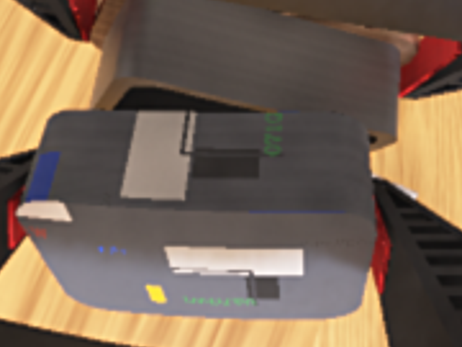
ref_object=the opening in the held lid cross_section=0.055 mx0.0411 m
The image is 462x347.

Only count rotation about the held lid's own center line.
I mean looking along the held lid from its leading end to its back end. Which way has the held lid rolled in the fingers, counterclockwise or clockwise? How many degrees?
5° clockwise

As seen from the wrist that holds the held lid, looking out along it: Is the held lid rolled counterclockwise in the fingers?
yes

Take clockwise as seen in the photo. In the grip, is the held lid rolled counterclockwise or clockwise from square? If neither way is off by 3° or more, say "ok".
counterclockwise

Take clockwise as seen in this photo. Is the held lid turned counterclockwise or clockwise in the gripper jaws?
counterclockwise
